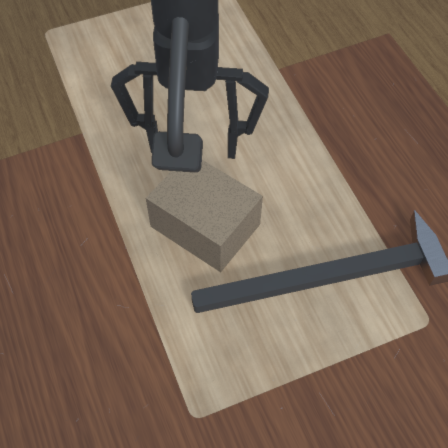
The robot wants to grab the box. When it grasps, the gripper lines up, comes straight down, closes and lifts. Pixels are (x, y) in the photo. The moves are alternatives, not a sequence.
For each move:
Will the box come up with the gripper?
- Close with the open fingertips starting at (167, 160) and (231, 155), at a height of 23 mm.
No.
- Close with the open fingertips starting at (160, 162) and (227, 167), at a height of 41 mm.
No.
